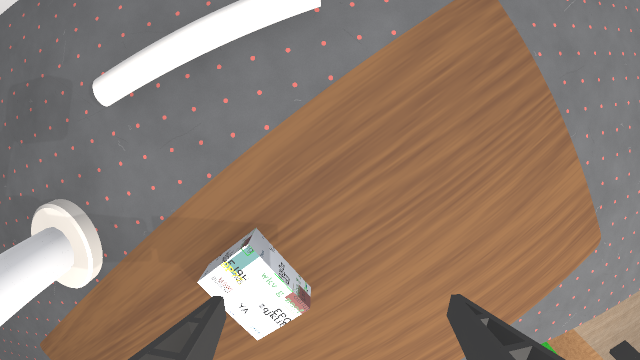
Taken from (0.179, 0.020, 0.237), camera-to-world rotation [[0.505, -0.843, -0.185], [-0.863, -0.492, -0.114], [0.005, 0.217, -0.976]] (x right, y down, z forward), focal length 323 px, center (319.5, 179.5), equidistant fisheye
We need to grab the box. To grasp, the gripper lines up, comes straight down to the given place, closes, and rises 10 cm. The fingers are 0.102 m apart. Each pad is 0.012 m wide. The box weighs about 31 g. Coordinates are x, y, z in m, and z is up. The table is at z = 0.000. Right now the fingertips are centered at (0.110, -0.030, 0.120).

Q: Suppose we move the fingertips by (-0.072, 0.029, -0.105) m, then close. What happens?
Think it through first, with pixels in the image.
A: Open fingertips: (194, 277) and (317, 283)
Their height above the table: 0.015 m
Way in: clear.
The fingers overlap it by 0.017 m from their tips.
Width at the pads: 0.080 m
Once gripped, the pads press on it about 10° from head-on.
Weight: about 31 g
Center of mass: (256, 286), 0.005 m horizontally from the middle of where it's gripped
The pads can hold that.
Answer: It's held firmly, and lifts cleanly.

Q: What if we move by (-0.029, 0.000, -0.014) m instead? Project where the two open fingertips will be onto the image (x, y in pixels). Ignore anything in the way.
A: (211, 328) and (405, 332)

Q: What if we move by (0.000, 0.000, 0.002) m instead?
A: (223, 309) and (450, 307)

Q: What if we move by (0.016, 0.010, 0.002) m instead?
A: (217, 273) and (456, 272)

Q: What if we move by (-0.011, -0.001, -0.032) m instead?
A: (234, 289) and (418, 289)
